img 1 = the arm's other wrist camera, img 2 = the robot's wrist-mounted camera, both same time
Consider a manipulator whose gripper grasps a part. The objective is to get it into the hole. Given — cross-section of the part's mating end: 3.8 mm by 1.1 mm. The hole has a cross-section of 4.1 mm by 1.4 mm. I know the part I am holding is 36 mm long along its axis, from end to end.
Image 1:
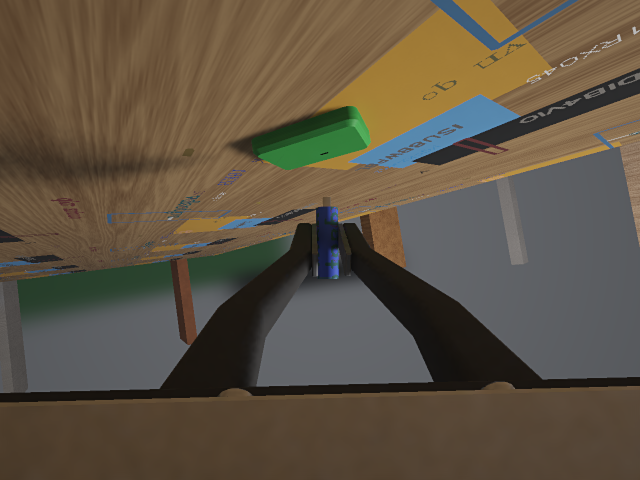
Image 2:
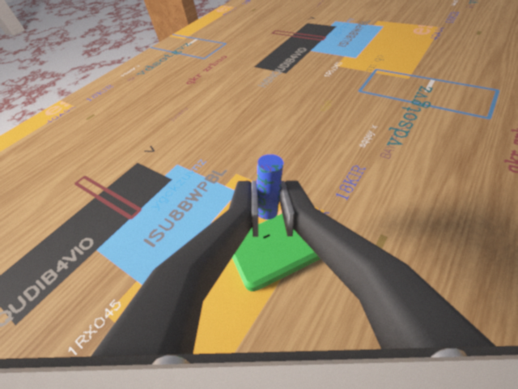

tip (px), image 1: (326,197)
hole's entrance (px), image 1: (324,153)
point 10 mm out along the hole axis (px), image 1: (327,174)
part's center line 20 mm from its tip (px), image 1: (327,241)
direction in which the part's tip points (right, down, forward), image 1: [-0.01, -1.00, 0.08]
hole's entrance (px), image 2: (266,236)
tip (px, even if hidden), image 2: (266,217)
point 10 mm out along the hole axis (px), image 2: (264,225)
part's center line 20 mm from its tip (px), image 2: (268,190)
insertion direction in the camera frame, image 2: [0.12, 0.63, 0.76]
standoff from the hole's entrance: 0.0207 m
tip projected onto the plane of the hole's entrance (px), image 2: (270,240)
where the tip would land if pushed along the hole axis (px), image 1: (319,151)
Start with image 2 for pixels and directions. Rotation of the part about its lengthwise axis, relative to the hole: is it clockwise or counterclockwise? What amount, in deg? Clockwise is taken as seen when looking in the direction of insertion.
Can't tell exactly from this view: somewhere between 43° clockwise and 4° clockwise. I'd look again from closer, or from another side.
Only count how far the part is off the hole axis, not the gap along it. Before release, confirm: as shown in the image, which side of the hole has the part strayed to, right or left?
Right
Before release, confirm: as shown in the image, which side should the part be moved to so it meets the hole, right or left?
Left
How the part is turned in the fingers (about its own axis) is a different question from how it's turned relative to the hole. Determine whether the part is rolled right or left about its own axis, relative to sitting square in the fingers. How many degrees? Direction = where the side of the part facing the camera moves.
Can't tell exactly from this view: probably between 34° left and 5° right. A closer look or another angle would help.
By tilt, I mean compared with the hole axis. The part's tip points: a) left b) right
a
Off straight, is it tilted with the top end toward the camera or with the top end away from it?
Top toward
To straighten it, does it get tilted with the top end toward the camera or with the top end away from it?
Top away
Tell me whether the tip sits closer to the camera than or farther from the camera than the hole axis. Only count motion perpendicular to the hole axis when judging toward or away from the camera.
closer
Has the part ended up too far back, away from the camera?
No
